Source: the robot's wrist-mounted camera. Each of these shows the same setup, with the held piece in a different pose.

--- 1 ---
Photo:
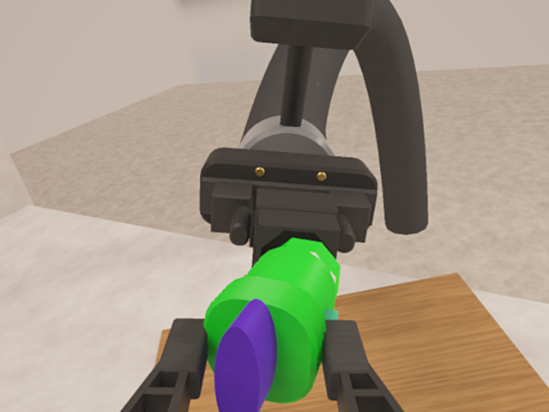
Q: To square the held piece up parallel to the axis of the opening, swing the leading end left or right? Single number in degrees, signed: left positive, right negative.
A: 19
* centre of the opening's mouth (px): (295, 264)
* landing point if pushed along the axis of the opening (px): (302, 249)
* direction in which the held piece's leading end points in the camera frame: [0.32, -0.29, 0.90]
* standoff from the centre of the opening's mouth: 17 mm

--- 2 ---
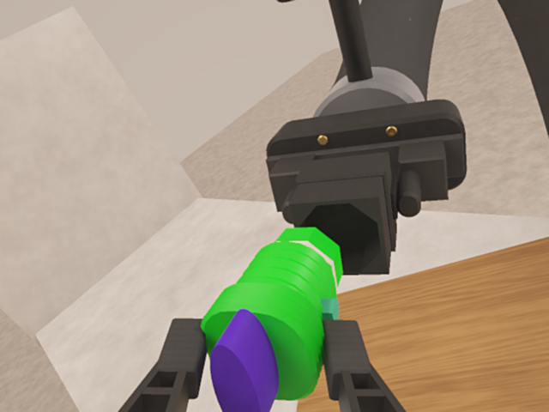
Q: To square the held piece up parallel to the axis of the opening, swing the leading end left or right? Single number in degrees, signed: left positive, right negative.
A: 4
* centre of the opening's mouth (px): (339, 239)
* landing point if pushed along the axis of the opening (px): (312, 242)
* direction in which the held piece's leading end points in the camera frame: [0.33, -0.42, 0.84]
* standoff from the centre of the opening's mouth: 10 mm
